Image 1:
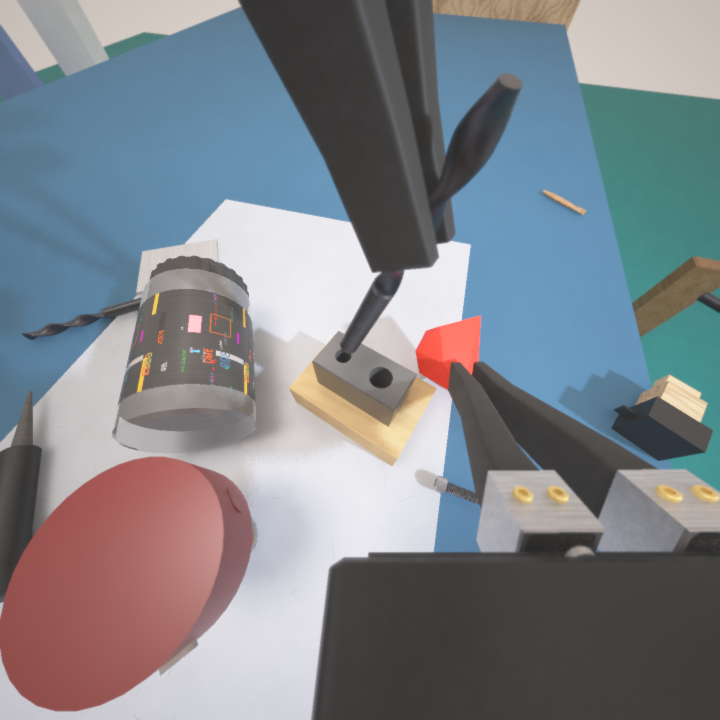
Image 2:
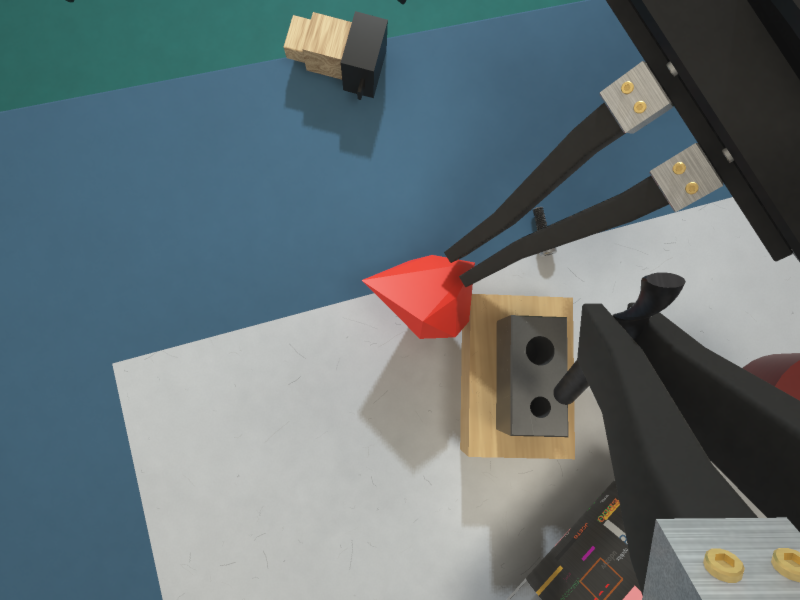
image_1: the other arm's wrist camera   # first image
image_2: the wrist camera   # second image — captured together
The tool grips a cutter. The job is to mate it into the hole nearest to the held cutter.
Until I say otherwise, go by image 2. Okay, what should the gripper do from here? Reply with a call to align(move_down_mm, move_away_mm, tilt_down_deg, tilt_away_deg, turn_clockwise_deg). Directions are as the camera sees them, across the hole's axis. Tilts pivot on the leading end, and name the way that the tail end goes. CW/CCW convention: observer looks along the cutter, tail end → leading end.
align(6.6, -2.5, 16, 8, 0)
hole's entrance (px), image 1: (343, 355)
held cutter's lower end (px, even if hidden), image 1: (348, 346)
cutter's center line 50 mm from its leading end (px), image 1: (391, 275)
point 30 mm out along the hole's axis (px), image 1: (340, 321)
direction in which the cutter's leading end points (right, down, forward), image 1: [-0.31, 0.40, 0.86]
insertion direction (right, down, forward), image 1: [-0.01, 0.50, 0.87]
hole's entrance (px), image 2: (540, 407)
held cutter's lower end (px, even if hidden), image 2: (564, 394)
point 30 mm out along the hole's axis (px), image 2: (565, 412)
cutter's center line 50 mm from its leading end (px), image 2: (602, 351)
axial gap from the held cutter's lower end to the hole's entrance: 19.4 mm
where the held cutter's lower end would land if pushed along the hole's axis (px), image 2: (548, 392)
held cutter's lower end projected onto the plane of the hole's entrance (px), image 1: (349, 365)
